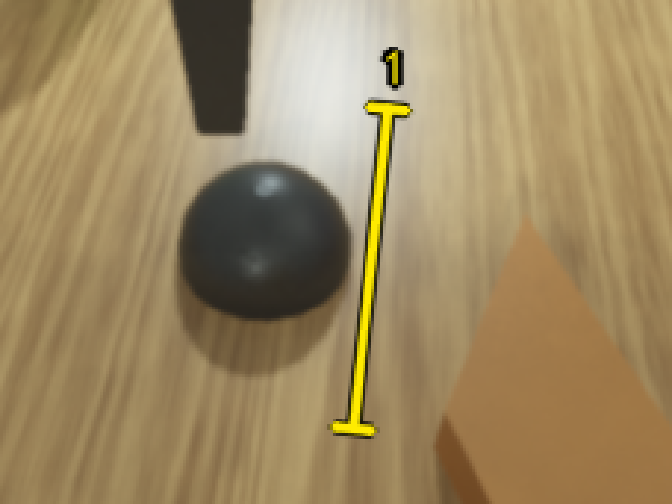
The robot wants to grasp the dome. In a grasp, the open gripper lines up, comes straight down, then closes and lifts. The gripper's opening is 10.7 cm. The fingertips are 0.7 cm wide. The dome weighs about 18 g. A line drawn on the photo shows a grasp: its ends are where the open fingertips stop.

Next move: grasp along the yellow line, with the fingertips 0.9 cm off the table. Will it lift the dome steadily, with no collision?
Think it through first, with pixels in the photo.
Open fingertips: [353, 429] and [388, 108]
Way in: clear.
Between the pads: nothing. They close 0.4 cm to the side of it.
Answer: No.
